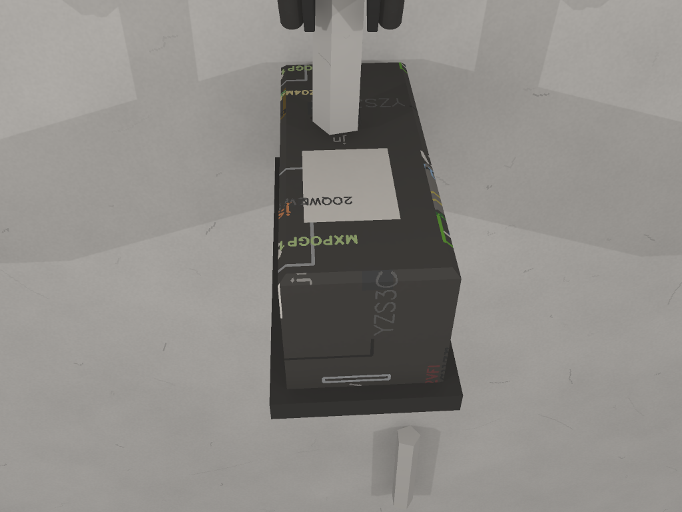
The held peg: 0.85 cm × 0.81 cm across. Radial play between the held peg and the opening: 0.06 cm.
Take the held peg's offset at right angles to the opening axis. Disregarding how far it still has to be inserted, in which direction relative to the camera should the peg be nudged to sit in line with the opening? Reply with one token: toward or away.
away

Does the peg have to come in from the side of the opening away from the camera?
No
